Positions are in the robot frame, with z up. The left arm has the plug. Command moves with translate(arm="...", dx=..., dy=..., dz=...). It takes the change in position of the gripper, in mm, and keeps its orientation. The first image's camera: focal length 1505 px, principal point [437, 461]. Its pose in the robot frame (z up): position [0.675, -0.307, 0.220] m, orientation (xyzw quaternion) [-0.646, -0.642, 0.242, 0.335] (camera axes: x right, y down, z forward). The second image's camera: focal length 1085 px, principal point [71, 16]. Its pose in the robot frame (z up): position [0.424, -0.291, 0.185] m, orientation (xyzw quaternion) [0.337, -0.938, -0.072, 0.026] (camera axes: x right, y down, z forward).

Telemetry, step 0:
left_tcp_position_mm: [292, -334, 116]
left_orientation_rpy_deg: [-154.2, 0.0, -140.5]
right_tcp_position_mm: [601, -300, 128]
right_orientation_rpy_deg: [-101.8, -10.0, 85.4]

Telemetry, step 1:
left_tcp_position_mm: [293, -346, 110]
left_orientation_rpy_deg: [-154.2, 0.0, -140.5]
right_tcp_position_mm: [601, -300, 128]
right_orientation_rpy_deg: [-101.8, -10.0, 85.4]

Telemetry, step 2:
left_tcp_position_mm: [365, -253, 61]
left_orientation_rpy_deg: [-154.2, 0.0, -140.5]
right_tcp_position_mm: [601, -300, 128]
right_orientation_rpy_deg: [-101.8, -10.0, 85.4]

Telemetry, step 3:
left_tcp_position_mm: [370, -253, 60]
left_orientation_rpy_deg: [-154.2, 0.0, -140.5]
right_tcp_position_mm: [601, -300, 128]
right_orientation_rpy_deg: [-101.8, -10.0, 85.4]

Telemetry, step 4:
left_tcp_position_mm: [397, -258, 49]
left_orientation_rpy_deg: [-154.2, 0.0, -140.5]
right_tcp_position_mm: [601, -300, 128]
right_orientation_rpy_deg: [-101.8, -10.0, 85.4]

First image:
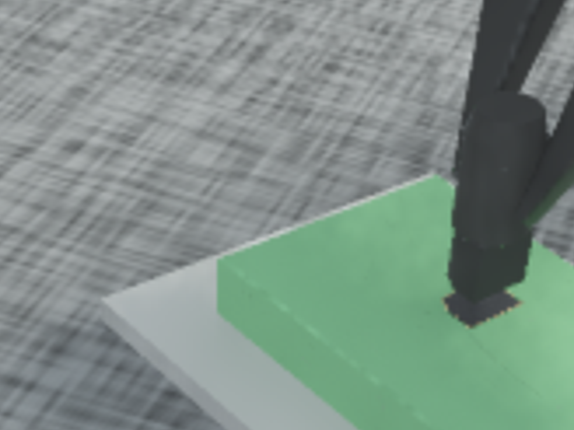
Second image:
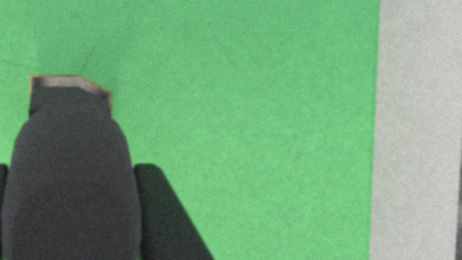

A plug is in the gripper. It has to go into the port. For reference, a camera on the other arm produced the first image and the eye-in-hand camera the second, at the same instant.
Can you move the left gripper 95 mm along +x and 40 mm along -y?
translate(arm="left", dx=95, dy=-40, dz=0)

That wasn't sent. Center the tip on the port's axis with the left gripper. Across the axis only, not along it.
translate(arm="left", dx=0, dy=0, dz=0)

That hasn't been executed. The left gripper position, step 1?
[293, -346, 110]
